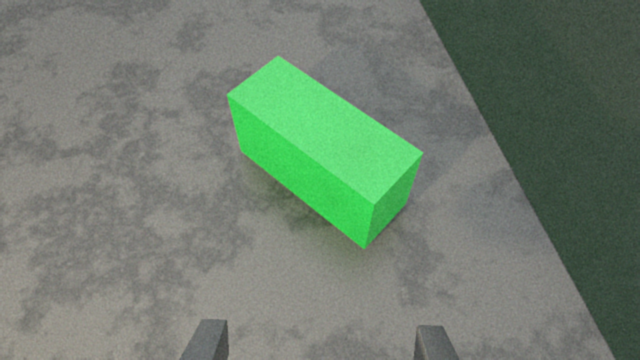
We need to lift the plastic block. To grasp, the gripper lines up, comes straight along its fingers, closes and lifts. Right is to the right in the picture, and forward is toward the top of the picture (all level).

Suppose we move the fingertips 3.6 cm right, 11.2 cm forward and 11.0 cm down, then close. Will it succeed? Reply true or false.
false

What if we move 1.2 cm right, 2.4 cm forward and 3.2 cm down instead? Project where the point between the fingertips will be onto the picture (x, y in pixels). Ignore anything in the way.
(346, 300)

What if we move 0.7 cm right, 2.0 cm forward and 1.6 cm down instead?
(337, 298)
